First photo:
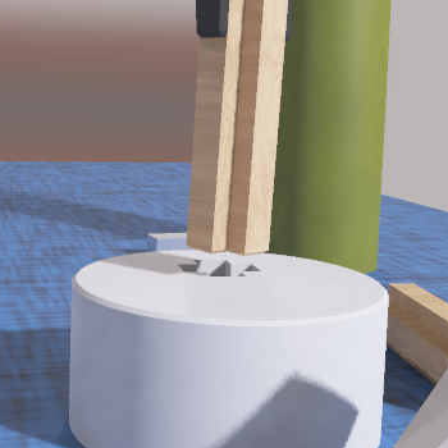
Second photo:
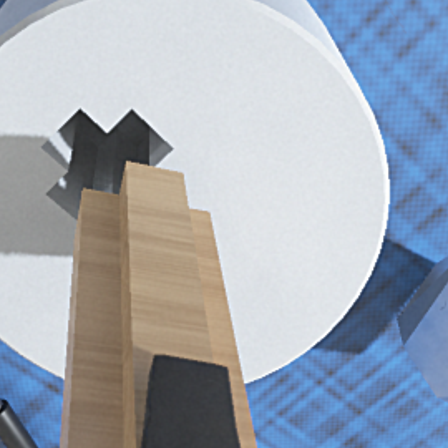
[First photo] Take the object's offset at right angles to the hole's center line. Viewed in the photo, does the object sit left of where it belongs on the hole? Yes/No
No
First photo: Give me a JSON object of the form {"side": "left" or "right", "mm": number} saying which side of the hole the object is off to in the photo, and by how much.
{"side": "right", "mm": 3}
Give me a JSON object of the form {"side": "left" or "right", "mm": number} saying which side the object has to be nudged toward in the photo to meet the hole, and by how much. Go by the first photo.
{"side": "left", "mm": 3}
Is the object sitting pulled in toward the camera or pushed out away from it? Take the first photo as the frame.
Pulled in toward the camera, 11 mm.
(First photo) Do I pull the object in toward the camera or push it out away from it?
Push it out away from the camera, 11 mm.
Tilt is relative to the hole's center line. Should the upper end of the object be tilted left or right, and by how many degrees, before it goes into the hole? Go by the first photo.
Left, 2 degrees
